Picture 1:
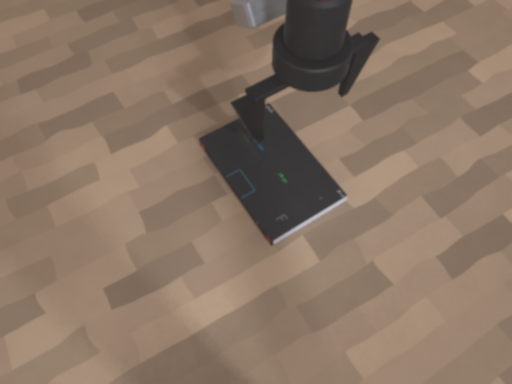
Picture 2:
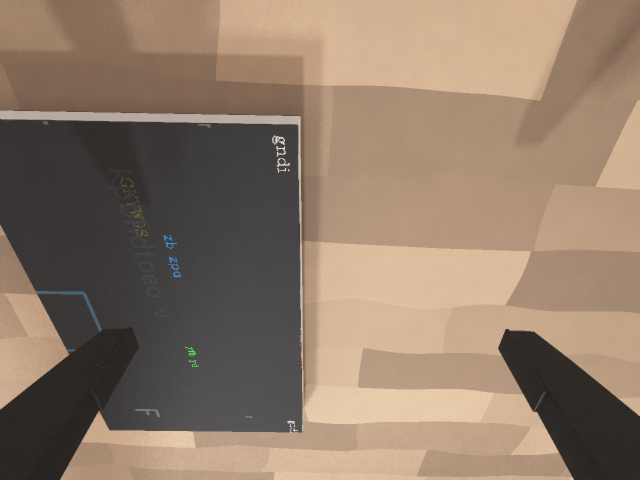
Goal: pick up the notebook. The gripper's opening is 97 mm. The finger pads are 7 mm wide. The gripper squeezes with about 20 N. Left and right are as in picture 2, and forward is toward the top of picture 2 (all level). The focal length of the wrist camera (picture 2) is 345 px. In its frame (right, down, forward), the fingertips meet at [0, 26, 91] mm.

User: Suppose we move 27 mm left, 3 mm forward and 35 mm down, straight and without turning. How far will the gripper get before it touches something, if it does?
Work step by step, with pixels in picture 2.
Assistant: Path of the gripper's tip: [318, 337] to [241, 253]
Height above the table: 36 mm to 1 mm
After 31 mm, a finger hits the notebook at [106, 264].
Answer: About 31 mm

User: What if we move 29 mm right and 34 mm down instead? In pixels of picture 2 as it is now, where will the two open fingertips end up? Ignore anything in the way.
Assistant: [262, 263] and [540, 264]

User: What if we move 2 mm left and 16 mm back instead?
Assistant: [142, 374] and [478, 376]

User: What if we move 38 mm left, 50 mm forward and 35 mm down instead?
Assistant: [4, 112] and [356, 114]

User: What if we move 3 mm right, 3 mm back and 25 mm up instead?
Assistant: [97, 440] and [564, 443]
